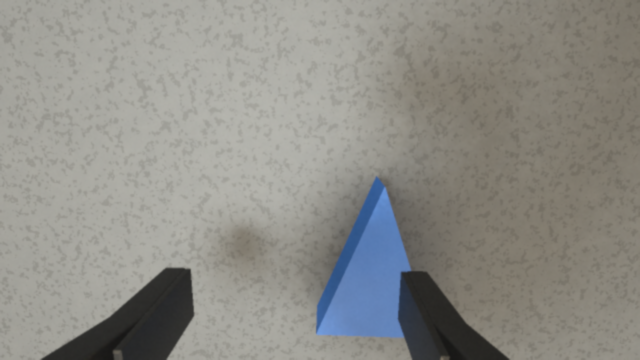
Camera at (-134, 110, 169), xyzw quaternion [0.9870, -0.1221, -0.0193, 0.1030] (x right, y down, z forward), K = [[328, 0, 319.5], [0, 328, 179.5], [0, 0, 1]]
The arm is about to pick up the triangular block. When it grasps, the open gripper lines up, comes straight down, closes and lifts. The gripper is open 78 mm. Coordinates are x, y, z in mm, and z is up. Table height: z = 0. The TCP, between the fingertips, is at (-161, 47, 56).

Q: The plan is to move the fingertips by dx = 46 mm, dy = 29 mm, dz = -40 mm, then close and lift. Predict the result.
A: It's held firmly, and lifts cleanly.

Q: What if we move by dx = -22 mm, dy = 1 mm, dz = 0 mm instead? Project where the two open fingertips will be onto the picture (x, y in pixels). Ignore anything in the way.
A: (138, 301) and (341, 304)

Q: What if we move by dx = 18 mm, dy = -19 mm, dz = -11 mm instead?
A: (257, 308) and (443, 311)

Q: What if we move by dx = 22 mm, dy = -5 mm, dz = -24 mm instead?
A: (264, 262) and (438, 264)

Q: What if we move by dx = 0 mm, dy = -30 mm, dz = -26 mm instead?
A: (234, 318) and (399, 321)

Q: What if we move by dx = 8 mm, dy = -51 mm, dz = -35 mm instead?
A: (266, 338) and (418, 341)

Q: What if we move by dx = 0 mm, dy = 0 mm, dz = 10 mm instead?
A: (181, 308) and (405, 311)

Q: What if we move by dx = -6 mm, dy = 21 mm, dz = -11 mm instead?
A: (173, 234) and (368, 237)

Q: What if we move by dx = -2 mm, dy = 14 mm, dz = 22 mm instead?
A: (145, 293) and (401, 297)
